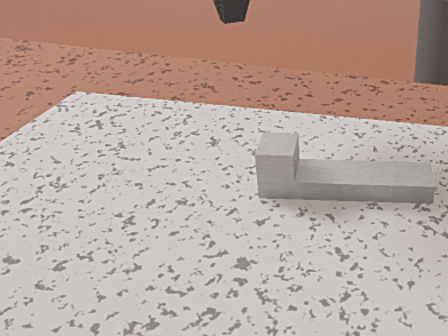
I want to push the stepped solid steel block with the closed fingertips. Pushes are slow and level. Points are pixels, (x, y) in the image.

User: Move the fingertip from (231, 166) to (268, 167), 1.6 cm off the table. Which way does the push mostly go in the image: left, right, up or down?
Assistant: right

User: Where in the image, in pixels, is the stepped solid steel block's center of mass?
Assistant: (330, 174)

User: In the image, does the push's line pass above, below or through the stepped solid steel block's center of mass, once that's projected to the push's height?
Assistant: Through it

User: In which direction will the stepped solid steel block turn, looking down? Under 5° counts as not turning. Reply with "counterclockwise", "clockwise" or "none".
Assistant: none
